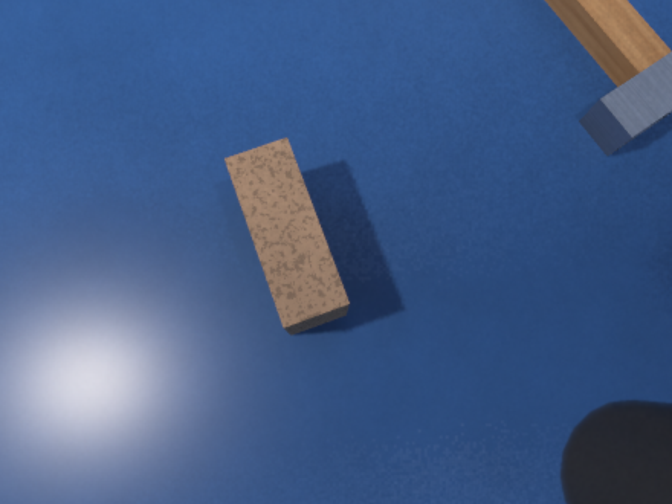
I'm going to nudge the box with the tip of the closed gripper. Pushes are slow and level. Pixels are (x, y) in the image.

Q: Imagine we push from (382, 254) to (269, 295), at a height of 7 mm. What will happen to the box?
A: It slides, and turns clockwise by about 50° (seen from above).
